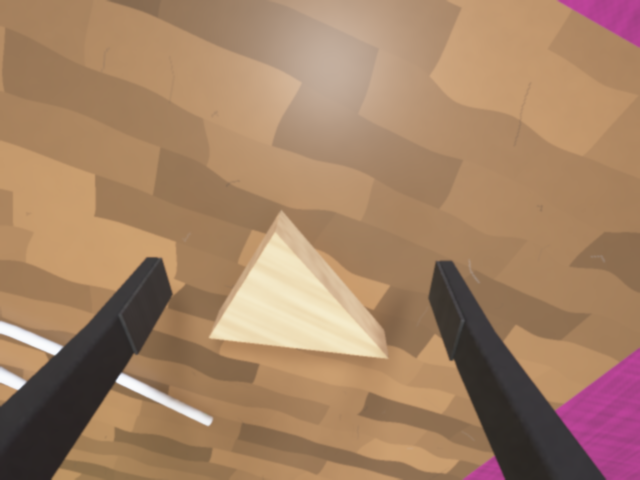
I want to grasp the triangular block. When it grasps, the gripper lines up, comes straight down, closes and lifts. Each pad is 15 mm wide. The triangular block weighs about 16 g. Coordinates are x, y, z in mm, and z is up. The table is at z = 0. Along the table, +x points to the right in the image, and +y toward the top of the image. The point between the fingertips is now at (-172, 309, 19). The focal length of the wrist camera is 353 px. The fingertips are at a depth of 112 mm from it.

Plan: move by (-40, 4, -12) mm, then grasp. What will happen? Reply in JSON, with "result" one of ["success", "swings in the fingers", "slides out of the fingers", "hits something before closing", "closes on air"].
{"result": "hits something before closing"}

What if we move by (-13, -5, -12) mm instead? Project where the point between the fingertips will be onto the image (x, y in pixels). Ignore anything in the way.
(266, 267)

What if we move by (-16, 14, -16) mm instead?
(253, 216)

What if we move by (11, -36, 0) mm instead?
(332, 354)
